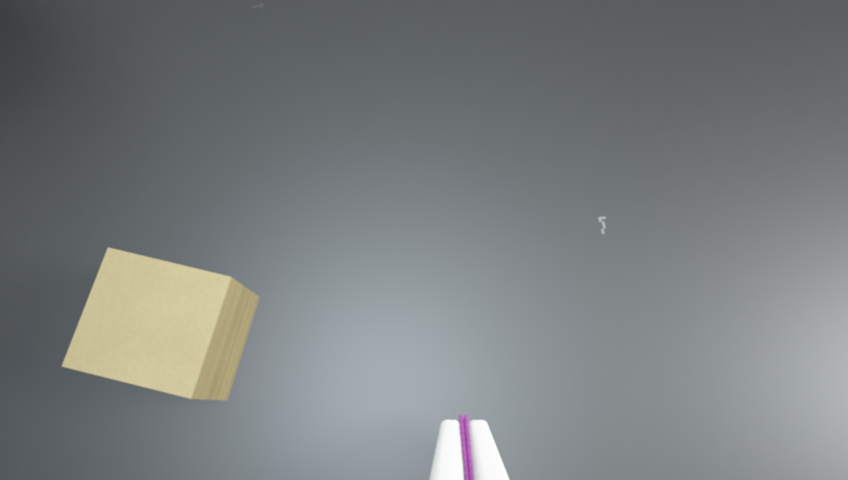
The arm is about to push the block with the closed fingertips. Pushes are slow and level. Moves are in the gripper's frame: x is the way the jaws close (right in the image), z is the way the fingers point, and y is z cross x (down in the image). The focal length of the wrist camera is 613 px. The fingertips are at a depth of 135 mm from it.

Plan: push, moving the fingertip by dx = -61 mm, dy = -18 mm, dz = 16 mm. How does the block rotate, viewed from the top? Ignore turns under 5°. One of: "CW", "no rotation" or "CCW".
no rotation

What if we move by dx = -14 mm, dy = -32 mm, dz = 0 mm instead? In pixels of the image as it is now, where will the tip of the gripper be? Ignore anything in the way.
(397, 321)
